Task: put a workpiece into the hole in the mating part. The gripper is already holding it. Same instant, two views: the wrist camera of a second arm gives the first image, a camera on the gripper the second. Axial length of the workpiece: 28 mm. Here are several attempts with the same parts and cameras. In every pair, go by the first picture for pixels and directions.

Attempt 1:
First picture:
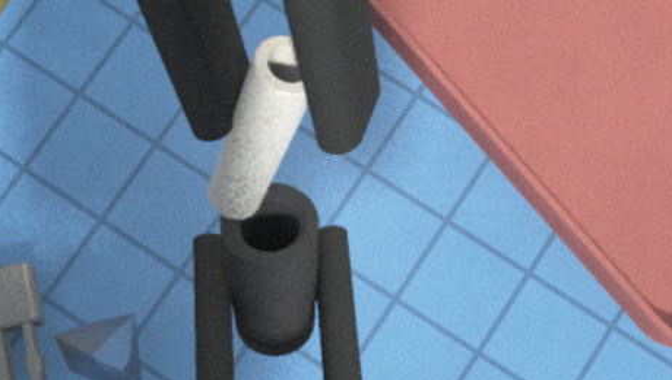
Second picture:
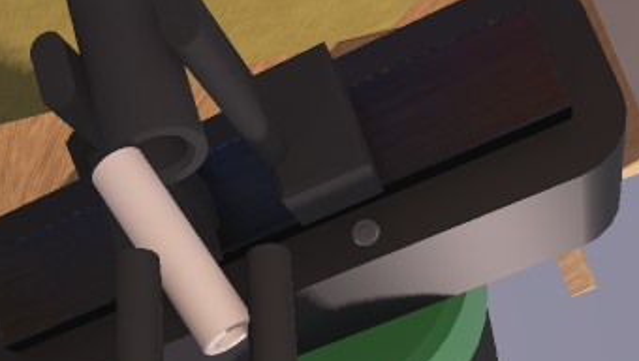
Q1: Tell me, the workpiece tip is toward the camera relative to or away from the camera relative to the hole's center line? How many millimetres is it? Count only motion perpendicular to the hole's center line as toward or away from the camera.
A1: away, 4 mm
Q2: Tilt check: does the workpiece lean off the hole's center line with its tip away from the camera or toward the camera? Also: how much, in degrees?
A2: away, 9°
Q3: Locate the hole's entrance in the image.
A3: (269, 222)
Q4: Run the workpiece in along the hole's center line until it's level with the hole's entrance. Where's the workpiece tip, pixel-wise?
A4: (235, 200)

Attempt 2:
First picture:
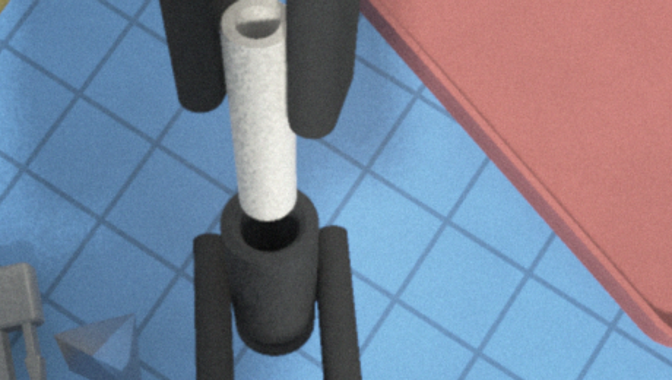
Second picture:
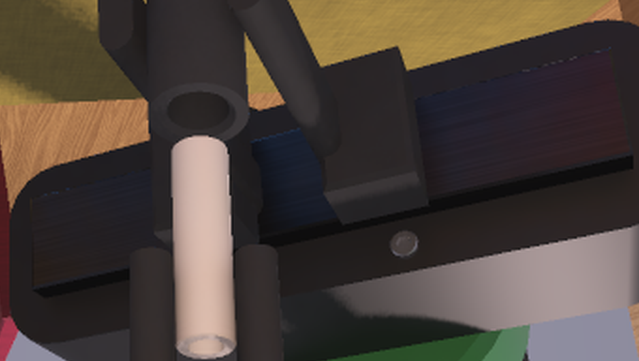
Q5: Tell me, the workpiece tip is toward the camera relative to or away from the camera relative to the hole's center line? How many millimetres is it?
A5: 0 mm
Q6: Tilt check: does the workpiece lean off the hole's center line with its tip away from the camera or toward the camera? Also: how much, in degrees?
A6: 0°
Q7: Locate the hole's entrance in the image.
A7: (269, 222)
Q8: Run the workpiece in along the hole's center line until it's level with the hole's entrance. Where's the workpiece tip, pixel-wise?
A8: (269, 222)

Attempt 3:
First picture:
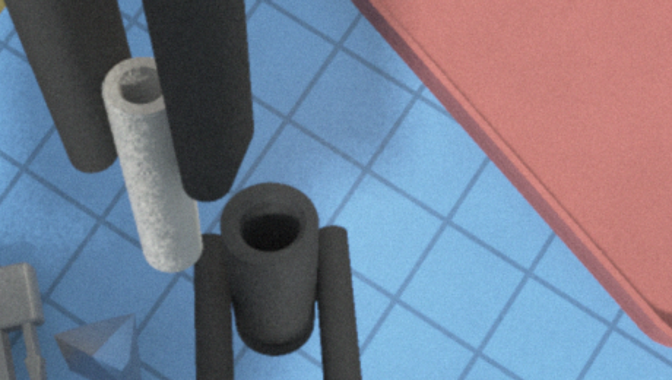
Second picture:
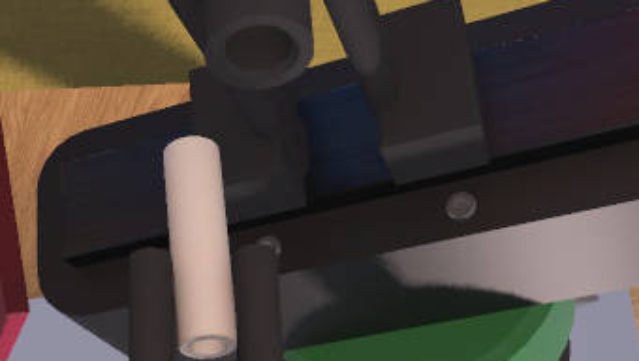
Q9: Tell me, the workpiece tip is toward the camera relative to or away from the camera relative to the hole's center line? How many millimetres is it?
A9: toward, 6 mm
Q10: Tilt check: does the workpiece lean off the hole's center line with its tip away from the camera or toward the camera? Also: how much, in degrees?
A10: away, 1°
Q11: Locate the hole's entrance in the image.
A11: (269, 222)
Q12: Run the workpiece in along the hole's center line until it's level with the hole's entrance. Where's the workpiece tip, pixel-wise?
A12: (179, 273)

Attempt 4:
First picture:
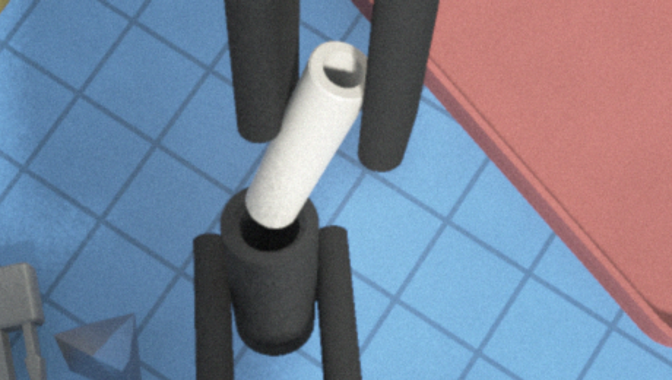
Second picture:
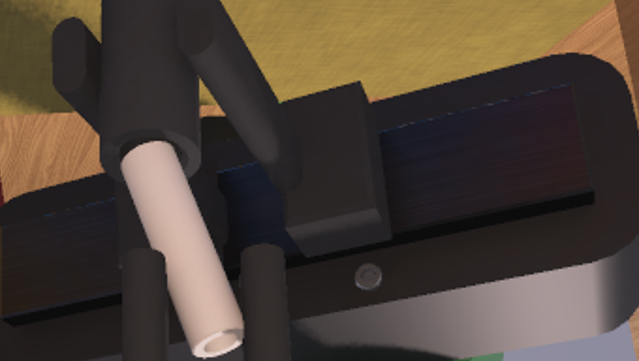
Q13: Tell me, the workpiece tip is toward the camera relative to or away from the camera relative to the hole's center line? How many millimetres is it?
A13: away, 2 mm
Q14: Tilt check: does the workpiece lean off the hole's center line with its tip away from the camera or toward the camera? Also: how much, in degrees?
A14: away, 7°
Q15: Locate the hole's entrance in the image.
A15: (269, 222)
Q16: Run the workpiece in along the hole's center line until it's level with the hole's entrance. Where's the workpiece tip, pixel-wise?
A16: (272, 209)

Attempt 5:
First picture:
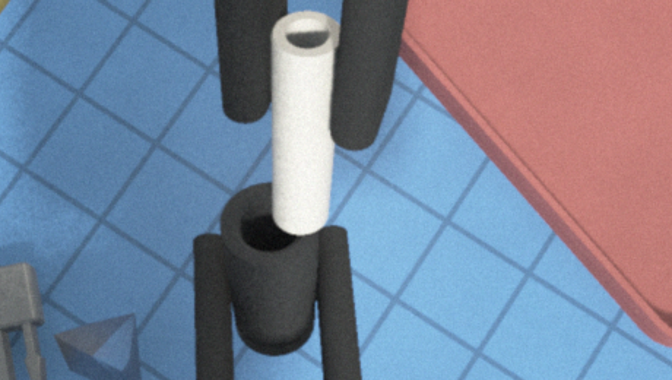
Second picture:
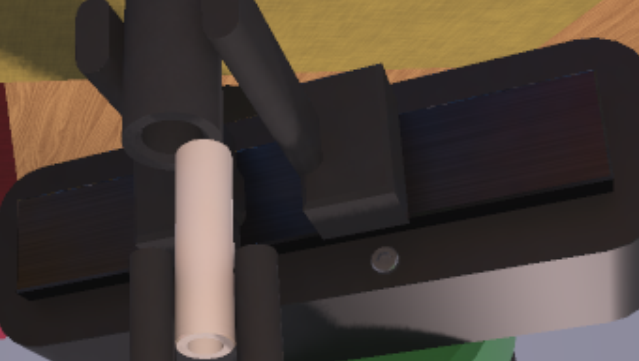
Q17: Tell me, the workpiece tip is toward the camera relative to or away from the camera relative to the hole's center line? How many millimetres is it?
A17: toward, 1 mm
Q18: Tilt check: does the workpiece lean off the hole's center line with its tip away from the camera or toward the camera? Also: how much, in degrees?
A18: toward, 4°
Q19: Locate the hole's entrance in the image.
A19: (269, 222)
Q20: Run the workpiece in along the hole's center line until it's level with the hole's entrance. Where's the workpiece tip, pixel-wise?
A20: (300, 224)
